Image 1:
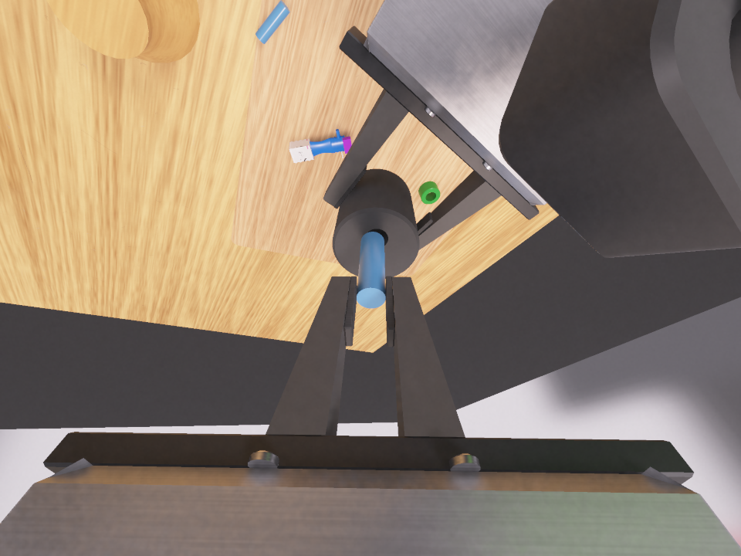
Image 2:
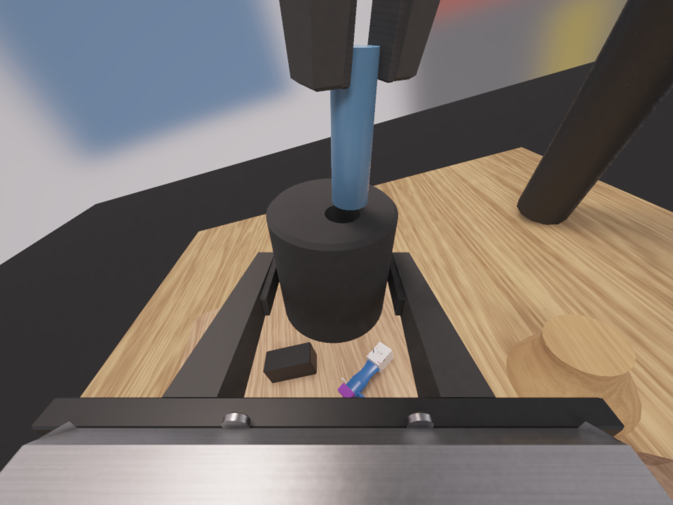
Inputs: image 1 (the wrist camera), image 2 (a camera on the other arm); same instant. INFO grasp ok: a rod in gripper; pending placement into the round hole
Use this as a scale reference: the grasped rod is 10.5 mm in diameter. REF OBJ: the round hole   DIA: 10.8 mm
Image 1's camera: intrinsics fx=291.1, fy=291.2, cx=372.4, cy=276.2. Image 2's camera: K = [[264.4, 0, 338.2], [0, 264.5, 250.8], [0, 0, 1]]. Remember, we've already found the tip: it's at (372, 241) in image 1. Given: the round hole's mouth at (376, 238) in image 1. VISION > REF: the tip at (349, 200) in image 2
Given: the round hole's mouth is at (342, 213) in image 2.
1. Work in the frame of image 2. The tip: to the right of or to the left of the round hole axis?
right
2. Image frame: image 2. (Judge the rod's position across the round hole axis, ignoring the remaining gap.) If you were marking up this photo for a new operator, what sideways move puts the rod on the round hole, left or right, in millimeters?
Left, 2.2 mm
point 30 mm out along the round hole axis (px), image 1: (376, 282)
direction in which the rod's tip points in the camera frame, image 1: [0.02, -0.65, 0.76]
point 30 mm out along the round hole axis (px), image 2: (343, 101)
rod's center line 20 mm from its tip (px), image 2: (352, 128)
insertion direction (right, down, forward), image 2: [0.00, 0.76, 0.65]
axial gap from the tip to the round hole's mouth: 4.3 mm
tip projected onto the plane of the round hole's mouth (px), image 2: (349, 213)
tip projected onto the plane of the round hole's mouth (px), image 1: (372, 236)
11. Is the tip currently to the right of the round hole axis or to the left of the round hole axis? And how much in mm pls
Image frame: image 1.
1.8 mm left
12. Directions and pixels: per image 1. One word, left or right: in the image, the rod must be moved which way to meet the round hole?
right
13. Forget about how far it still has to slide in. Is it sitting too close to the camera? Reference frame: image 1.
Yes
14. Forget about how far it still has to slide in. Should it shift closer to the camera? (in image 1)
No
